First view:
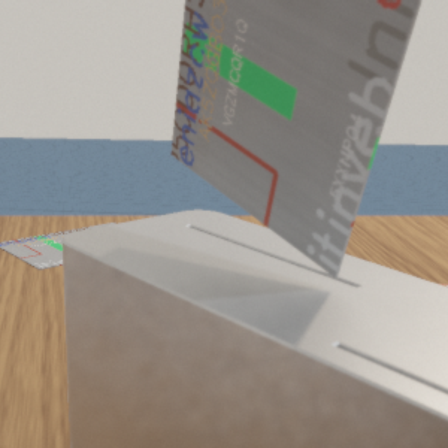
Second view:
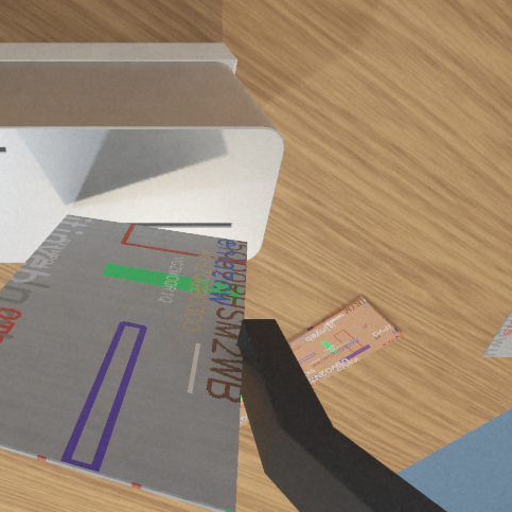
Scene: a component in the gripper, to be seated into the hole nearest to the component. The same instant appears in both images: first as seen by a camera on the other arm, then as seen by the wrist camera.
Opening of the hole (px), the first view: [265, 252]
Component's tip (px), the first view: [248, 211]
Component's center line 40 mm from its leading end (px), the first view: [280, 33]
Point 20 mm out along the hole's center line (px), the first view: [272, 166]
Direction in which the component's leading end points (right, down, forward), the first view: [-0.12, 0.69, 0.71]
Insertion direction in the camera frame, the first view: [-0.05, 0.90, 0.43]
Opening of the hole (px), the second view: [146, 225]
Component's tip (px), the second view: [153, 228]
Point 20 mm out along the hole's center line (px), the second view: [153, 265]
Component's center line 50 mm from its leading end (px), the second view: [109, 323]
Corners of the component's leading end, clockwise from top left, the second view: [71, 214], [242, 240], [242, 243], [71, 217]
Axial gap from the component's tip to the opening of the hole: 10.5 mm
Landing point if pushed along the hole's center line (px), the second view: [149, 209]
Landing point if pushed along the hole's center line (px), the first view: [245, 256]
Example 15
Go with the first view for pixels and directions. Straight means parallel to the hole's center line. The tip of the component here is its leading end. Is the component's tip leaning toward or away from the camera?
It's leaning away from the camera.
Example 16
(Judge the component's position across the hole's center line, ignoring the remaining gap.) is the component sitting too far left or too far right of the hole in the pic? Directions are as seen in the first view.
too far left
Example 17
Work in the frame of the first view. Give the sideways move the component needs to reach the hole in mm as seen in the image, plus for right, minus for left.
+4.6 mm
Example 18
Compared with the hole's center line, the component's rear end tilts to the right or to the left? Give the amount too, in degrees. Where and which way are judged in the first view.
Right, 6°
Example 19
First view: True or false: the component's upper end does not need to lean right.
true
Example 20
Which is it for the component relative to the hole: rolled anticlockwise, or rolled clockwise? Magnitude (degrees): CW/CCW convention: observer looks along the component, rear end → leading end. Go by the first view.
0°
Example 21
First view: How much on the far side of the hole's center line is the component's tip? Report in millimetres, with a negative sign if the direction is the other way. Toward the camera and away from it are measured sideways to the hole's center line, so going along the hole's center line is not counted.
-4.2
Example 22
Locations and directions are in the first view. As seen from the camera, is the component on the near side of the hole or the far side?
near
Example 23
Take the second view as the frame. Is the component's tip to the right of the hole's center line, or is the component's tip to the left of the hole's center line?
Right
